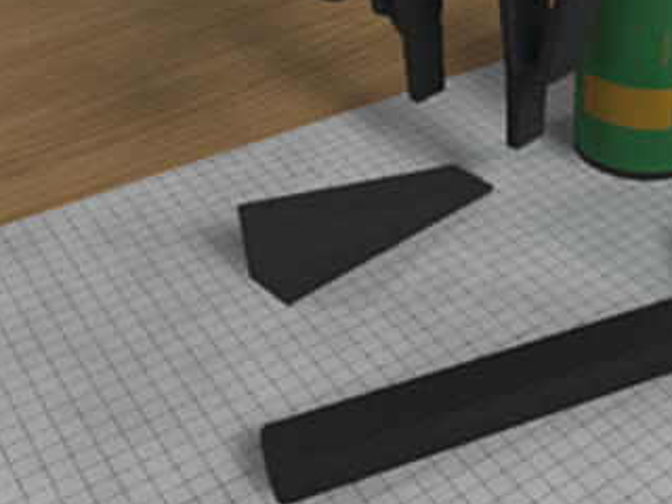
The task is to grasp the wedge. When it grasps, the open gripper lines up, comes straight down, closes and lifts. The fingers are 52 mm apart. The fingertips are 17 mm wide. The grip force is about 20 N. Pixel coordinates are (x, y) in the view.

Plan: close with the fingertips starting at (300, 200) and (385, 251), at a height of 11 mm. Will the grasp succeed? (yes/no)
yes
